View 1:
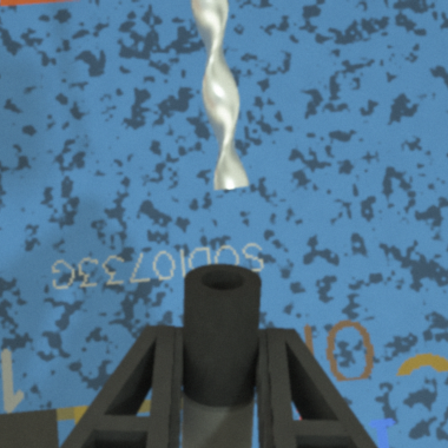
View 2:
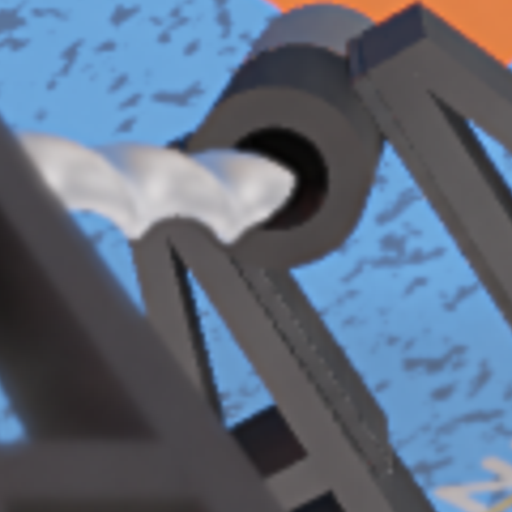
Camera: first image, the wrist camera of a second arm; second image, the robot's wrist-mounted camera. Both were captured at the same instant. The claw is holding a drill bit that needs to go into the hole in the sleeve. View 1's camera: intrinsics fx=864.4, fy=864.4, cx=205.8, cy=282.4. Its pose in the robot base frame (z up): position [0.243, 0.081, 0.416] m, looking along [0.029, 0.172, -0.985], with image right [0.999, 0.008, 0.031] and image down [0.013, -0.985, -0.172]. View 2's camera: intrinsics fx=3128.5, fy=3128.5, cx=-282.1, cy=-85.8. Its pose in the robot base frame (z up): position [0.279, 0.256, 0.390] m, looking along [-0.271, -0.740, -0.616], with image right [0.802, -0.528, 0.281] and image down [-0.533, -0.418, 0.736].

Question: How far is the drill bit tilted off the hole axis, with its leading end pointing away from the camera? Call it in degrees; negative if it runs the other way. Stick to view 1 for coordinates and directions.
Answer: -19
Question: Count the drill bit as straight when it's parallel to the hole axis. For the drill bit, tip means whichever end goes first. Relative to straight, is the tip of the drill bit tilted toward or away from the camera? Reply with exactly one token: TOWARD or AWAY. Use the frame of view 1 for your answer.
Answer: TOWARD
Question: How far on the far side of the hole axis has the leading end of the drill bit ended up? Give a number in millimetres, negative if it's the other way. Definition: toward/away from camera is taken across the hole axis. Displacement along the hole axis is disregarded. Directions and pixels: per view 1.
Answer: 1.1
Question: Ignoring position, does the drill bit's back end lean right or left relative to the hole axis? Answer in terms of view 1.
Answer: left
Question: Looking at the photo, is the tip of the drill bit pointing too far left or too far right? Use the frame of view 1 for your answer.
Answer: It's pointing too far right.
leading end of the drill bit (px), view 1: (231, 187)
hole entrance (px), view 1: (222, 280)
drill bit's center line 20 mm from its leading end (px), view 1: (212, 31)
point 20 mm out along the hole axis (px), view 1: (228, 137)
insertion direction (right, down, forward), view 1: [-0.02, 0.90, 0.44]
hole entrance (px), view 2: (275, 178)
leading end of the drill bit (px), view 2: (256, 199)
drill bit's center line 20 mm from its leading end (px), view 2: (94, 187)
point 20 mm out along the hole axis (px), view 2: (241, 249)
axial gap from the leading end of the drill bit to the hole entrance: 12.9 mm
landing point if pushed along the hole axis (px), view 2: (277, 156)
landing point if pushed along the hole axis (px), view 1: (228, 276)
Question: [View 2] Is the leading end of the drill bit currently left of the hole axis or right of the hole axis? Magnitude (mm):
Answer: right, 0.1 mm
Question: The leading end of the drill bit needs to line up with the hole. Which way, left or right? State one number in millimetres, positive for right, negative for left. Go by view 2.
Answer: -0.1
